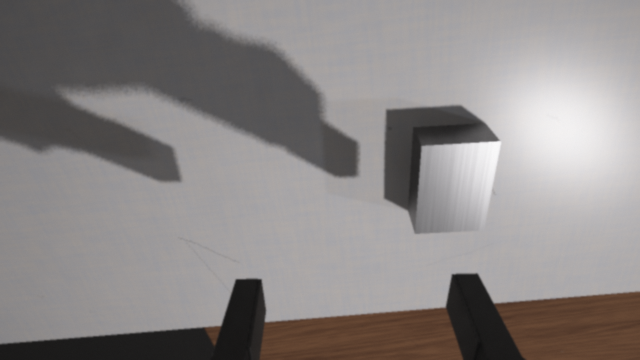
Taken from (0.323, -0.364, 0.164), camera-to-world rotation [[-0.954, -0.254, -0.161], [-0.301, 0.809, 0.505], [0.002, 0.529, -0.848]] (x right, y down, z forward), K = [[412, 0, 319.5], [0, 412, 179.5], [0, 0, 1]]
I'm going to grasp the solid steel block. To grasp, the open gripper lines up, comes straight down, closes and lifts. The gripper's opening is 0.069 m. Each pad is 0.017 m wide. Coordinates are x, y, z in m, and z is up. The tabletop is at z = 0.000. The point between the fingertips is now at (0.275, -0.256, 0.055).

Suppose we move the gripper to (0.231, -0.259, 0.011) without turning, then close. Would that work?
No

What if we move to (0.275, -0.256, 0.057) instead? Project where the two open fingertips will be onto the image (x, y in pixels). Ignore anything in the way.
(263, 299) and (449, 294)

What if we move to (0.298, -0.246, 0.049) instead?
(202, 287) and (378, 283)

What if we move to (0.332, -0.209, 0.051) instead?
(107, 332) and (271, 328)

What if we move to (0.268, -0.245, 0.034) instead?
(278, 276) and (437, 272)
